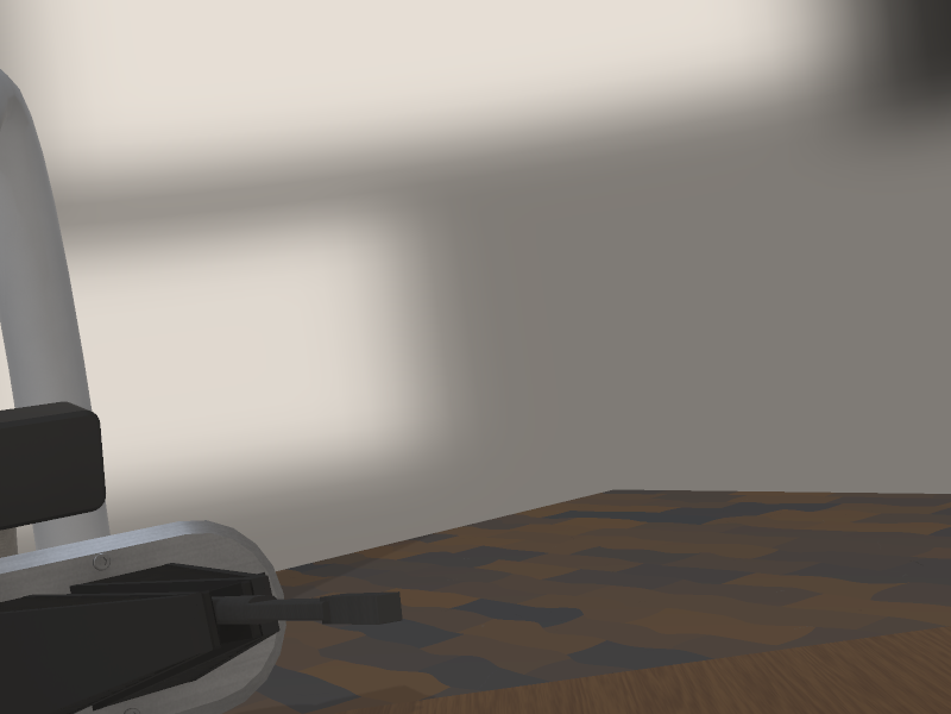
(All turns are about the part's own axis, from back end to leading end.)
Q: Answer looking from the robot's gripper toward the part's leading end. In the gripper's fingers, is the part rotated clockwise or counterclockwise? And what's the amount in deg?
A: 6° counterclockwise
